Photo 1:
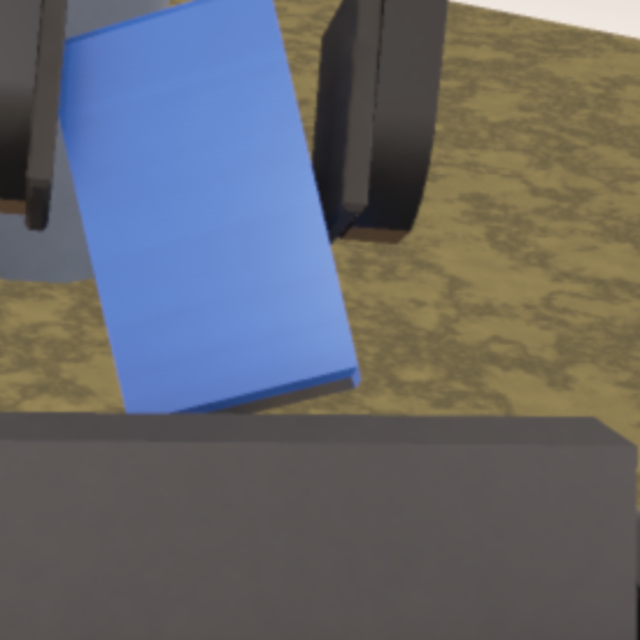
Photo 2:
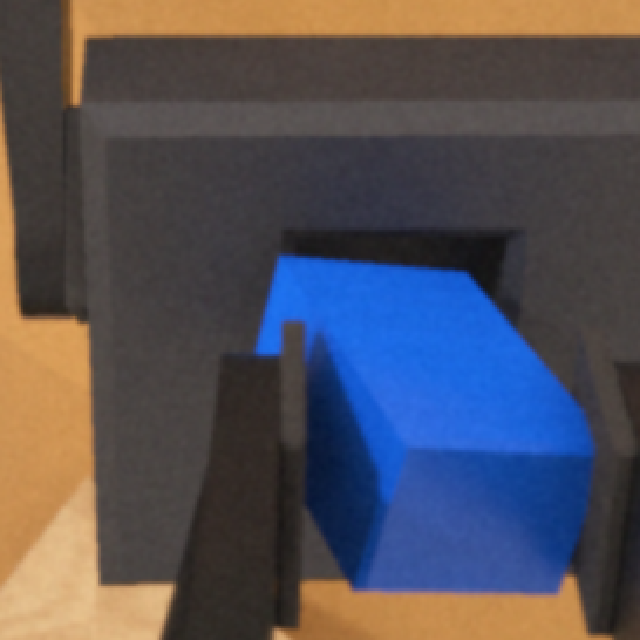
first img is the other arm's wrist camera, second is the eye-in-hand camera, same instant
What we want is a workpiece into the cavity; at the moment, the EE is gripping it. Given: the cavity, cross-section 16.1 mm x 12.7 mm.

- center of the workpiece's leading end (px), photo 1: (250, 408)
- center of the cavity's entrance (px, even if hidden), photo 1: (193, 437)
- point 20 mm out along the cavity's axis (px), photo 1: (195, 144)
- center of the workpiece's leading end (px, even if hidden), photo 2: (353, 330)
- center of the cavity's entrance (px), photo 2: (400, 318)
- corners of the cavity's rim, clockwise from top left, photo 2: (297, 245), (510, 243), (496, 388), (293, 391)
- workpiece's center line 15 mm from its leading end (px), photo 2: (423, 432)
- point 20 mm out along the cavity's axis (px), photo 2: (434, 460)
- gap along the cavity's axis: 2 mm
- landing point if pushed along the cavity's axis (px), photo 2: (350, 318)
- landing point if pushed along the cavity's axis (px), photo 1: (250, 437)

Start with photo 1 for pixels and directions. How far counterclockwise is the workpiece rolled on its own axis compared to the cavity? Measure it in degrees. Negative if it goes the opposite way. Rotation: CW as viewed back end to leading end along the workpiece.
-12

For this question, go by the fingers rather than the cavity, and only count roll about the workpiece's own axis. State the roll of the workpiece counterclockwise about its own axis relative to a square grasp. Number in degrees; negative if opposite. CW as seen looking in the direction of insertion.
-12

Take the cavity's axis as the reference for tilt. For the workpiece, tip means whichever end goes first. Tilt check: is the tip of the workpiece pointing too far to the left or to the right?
right

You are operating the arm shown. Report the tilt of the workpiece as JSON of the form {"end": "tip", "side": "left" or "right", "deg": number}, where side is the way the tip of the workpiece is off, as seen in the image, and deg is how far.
{"end": "tip", "side": "right", "deg": 13}
